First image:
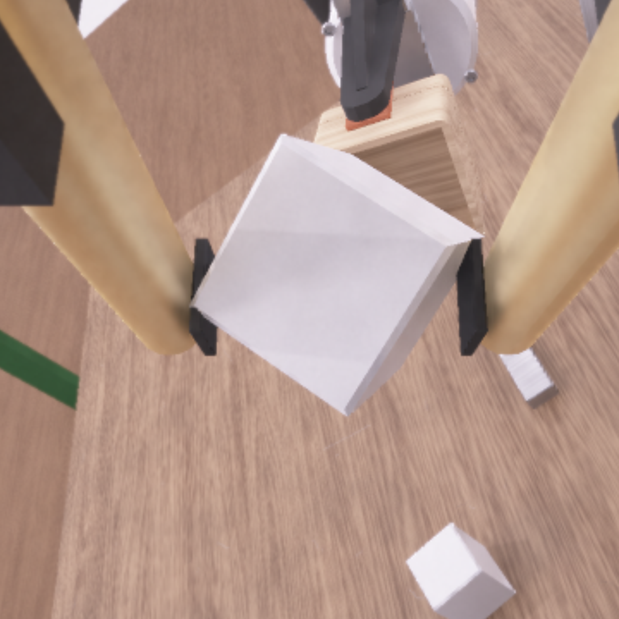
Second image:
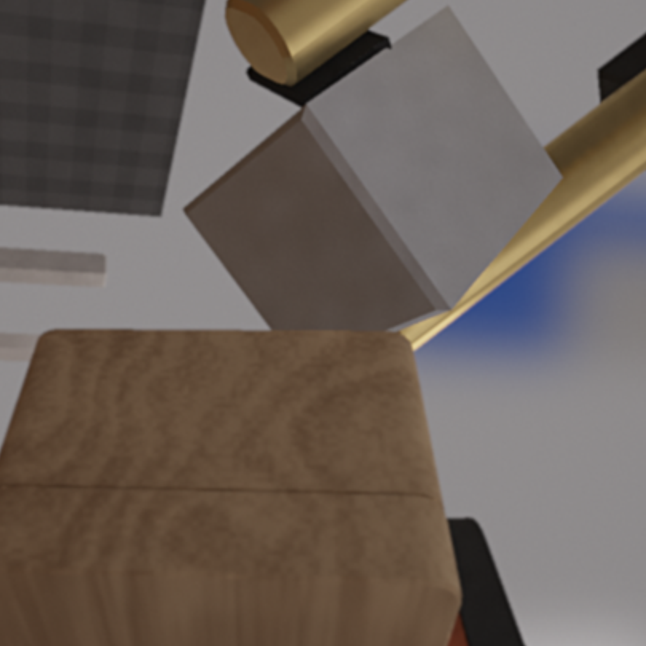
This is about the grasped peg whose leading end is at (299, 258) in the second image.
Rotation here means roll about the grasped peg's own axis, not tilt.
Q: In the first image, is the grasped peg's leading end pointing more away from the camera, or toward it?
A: away

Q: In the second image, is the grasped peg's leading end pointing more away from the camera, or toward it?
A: toward

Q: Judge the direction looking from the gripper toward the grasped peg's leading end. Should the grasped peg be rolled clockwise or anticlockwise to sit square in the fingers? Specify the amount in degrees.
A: anticlockwise, 31°

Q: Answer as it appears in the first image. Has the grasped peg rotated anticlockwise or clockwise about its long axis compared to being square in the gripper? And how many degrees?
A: clockwise, 31°
